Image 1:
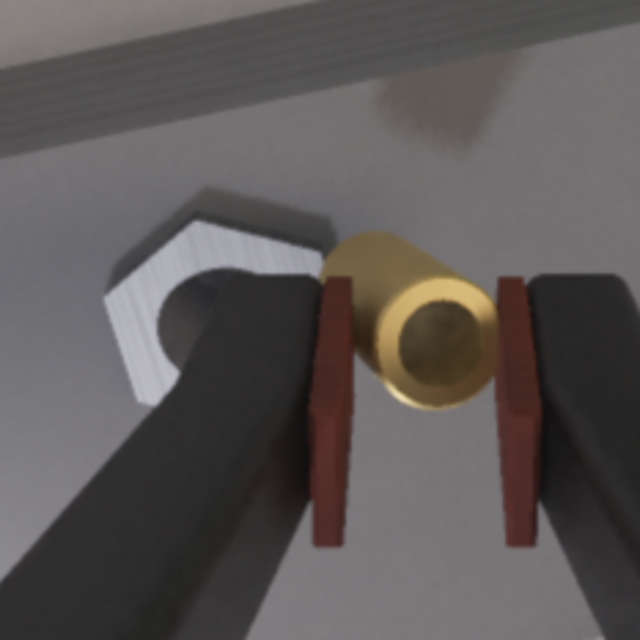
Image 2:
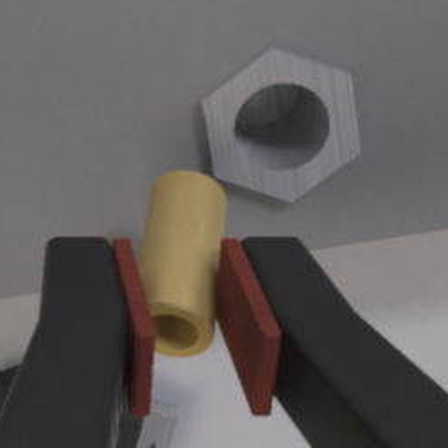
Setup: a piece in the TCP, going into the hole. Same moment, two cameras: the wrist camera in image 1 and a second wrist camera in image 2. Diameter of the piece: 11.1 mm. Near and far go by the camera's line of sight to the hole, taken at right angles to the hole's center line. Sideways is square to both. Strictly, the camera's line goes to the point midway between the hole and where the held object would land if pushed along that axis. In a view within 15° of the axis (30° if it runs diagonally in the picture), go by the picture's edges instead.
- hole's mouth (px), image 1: (227, 328)
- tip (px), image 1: (373, 288)
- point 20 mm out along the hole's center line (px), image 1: (214, 452)
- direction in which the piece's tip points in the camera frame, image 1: [-0.25, -0.01, 0.97]
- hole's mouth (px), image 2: (281, 127)
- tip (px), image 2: (187, 197)
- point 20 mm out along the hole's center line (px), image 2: (316, 184)
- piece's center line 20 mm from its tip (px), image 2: (174, 305)
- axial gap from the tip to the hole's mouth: 7.1 mm
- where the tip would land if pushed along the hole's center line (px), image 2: (181, 177)
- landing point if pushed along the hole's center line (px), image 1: (371, 250)

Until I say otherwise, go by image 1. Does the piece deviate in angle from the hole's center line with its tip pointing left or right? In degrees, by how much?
left, 11 degrees

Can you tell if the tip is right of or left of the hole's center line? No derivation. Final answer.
right

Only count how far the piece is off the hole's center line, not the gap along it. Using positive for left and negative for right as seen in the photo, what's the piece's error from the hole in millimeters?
-14.2 mm

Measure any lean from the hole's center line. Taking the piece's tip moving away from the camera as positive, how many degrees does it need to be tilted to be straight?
-22°

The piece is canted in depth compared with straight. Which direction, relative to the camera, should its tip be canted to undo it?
Toward the camera

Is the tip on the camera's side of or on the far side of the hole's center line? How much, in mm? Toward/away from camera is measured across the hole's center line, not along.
camera's side, 9.5 mm

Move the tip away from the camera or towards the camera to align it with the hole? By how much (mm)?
away, 9.5 mm

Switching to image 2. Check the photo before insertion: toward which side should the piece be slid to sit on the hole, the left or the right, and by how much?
The right, 17.0 mm

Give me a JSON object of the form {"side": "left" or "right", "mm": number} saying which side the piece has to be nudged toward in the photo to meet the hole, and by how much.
{"side": "right", "mm": 17.0}
